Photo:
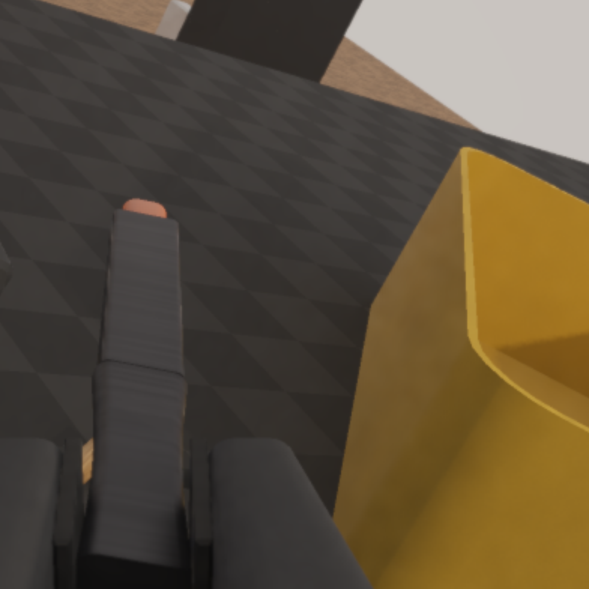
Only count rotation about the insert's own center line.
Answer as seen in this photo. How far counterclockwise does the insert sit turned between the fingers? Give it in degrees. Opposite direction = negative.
-12
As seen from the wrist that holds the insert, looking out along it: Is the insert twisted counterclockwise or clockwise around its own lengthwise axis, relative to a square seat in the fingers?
clockwise
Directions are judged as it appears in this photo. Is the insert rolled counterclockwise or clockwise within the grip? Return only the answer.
clockwise
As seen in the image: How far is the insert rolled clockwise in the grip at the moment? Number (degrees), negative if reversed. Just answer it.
12
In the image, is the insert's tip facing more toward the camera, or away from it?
away
